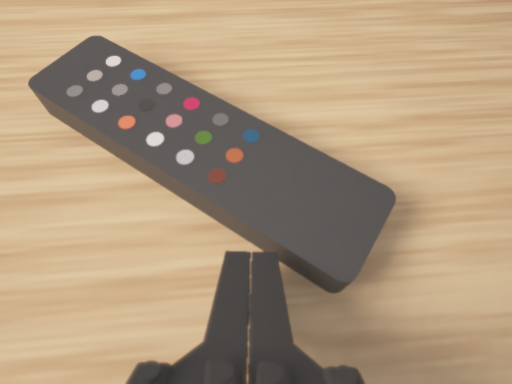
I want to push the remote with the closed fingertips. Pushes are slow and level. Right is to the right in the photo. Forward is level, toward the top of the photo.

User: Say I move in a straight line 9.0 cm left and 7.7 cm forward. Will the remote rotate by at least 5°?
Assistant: No.
